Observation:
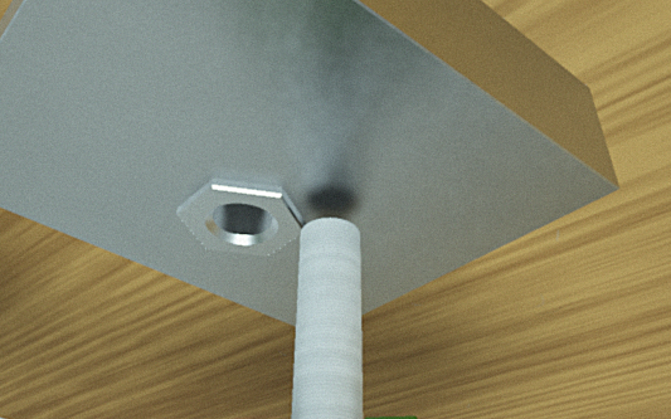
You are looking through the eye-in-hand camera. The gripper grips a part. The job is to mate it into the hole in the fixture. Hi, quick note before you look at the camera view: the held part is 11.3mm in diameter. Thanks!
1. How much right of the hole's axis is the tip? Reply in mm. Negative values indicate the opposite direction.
+17
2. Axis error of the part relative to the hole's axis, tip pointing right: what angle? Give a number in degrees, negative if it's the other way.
-1
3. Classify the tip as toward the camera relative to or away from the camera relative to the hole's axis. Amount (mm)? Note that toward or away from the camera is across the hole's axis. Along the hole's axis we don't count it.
Toward, 2 mm
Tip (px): [330, 234]
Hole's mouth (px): [241, 224]
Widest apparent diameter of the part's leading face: 59 px
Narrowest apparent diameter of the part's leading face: 33 px
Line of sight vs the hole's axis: 56 degrees
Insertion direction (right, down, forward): [0.05, -0.77, 0.63]
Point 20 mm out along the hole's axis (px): [229, 319]
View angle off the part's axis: 57 degrees
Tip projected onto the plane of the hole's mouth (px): [330, 226]
